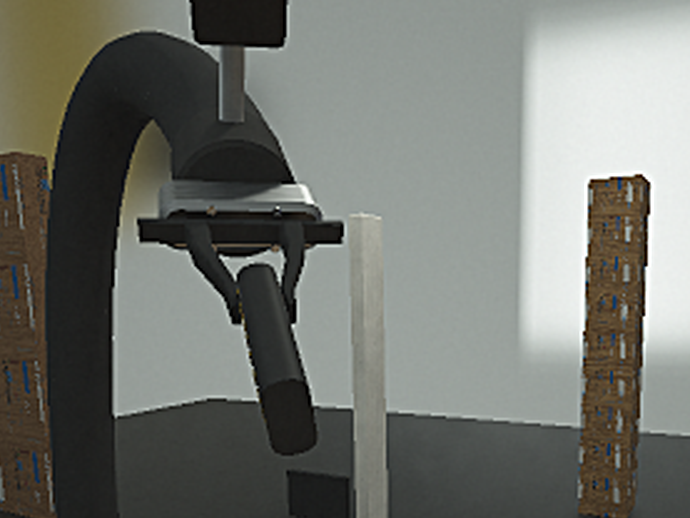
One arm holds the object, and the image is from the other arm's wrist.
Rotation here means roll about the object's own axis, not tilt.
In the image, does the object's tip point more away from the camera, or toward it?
Toward
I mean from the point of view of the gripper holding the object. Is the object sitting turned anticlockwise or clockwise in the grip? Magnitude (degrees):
11° clockwise
